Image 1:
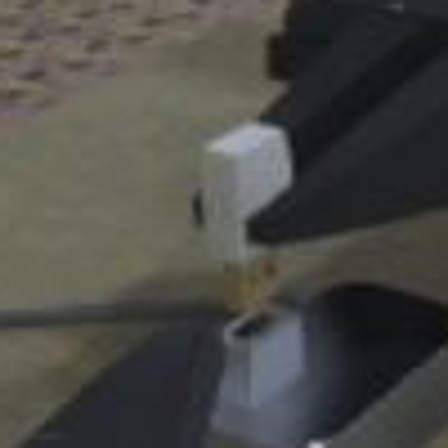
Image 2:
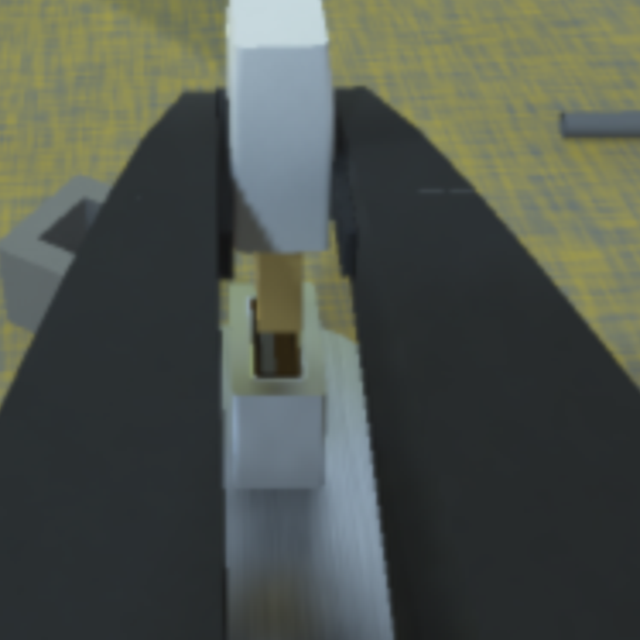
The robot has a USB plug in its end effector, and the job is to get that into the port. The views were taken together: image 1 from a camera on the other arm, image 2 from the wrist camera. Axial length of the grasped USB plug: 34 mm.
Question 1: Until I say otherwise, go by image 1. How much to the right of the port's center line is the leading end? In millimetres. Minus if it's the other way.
-0.2
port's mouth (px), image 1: (256, 325)
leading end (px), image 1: (254, 299)
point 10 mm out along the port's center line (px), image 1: (253, 281)
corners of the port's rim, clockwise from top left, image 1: (227, 334), (265, 308), (285, 315), (246, 341)
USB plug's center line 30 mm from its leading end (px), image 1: (245, 159)
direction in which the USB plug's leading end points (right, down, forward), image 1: [0.01, 0.87, 0.49]
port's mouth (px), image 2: (275, 336)
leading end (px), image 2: (277, 294)
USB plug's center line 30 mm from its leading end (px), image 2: (277, 46)
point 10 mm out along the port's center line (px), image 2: (275, 264)
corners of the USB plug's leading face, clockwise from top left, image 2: (253, 257), (295, 256), (302, 333), (258, 334)
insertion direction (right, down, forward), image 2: [0.06, 0.85, 0.53]
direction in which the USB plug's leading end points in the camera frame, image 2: [0.06, 0.85, 0.53]
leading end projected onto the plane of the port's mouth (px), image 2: (277, 335)
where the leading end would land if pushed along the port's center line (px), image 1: (255, 324)
